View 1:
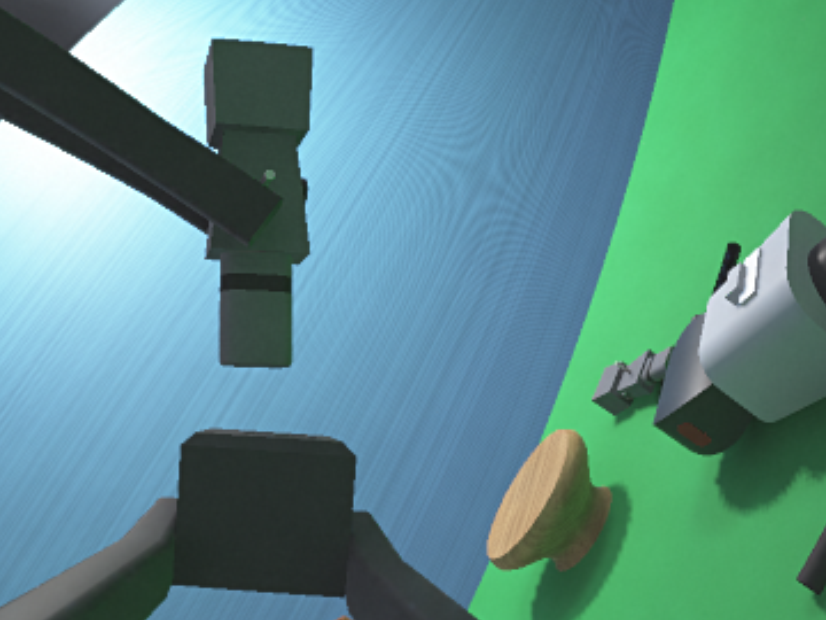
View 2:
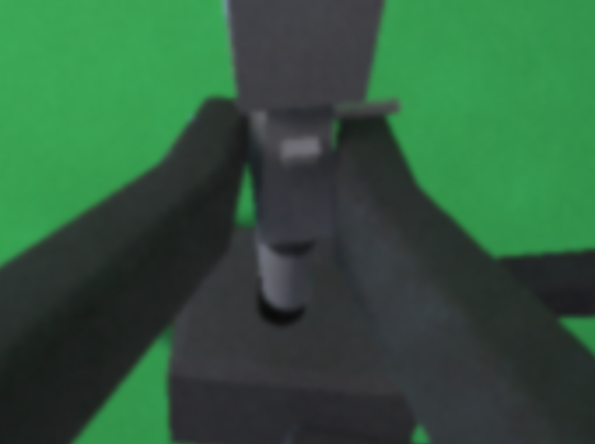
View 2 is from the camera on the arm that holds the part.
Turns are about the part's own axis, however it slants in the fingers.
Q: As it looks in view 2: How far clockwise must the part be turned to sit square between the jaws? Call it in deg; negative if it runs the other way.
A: 11.6
